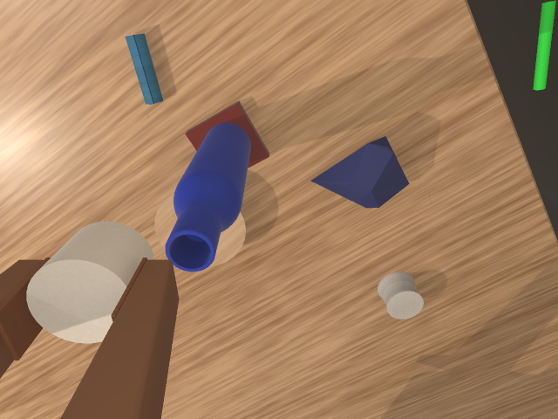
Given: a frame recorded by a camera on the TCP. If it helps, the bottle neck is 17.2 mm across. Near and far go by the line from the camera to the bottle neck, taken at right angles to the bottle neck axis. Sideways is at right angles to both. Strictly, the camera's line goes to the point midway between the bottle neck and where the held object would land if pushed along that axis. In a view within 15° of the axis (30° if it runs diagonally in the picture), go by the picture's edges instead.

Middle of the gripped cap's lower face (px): (112, 258)
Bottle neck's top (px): (190, 252)
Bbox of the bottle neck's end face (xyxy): [164, 230, 215, 272]
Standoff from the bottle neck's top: 19.5 mm
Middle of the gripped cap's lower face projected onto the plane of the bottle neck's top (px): (135, 224)

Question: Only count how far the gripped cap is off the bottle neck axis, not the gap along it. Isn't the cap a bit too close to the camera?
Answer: Yes

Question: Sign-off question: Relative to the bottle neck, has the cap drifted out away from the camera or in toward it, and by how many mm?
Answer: In toward the camera, 1.4 mm

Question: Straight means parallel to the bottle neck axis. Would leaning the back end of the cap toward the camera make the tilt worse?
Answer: Yes

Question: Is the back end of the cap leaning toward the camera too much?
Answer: Yes
